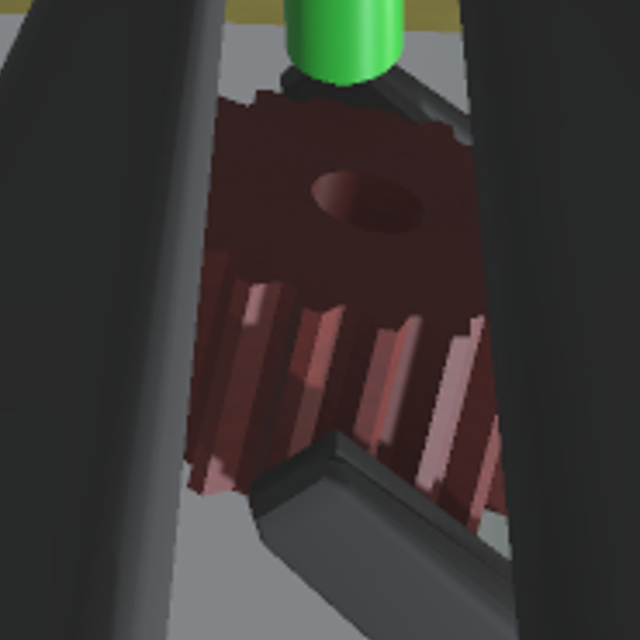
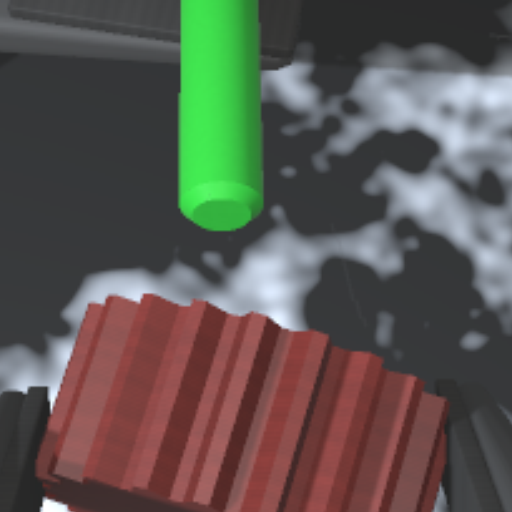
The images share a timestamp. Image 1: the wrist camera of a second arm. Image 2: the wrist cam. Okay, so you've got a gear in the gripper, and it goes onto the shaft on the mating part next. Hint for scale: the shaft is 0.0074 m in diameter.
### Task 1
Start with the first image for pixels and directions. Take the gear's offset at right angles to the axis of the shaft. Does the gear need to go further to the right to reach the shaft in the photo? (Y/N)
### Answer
N
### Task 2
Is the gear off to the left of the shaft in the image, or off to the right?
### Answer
It's off to the right.
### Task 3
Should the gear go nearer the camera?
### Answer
Yes
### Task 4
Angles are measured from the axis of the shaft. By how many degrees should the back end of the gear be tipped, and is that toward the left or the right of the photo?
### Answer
13°, toward the right.
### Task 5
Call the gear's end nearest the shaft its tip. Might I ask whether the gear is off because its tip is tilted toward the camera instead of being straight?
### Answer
No
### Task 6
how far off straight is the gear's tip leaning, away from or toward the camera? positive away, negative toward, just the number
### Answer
+18°
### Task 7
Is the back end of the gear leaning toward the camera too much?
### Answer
Yes
